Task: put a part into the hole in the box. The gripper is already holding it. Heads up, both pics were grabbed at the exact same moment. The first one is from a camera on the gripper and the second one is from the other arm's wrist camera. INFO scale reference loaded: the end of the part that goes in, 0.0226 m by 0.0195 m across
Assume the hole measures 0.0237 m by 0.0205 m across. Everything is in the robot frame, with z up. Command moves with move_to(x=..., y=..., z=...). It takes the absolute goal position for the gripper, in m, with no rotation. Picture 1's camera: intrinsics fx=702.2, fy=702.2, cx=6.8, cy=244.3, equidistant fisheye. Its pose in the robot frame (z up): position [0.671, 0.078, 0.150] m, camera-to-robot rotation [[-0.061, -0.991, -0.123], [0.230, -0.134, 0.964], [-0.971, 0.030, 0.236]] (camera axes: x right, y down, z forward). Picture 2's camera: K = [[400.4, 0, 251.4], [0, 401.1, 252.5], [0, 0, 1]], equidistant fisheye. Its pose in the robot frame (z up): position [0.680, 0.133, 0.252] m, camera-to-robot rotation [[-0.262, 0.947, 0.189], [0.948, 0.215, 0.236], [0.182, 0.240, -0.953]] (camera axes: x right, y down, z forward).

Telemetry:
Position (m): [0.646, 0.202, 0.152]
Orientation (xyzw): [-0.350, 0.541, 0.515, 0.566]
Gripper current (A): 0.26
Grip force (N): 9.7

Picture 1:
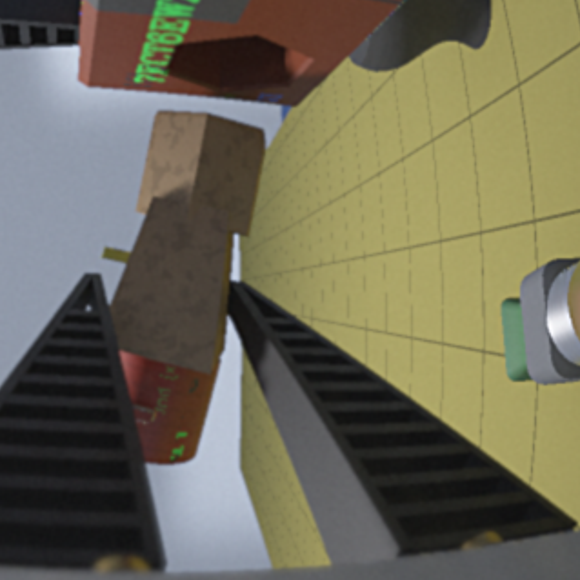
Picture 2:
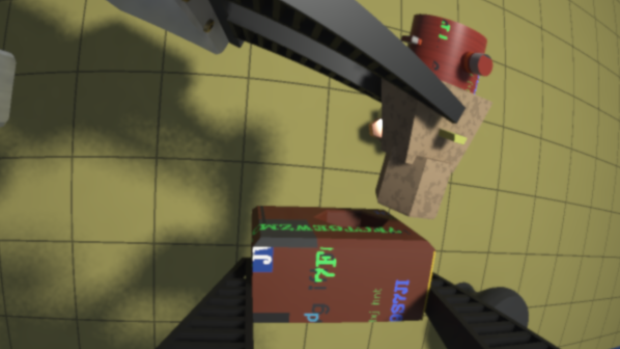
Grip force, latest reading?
9.7 N
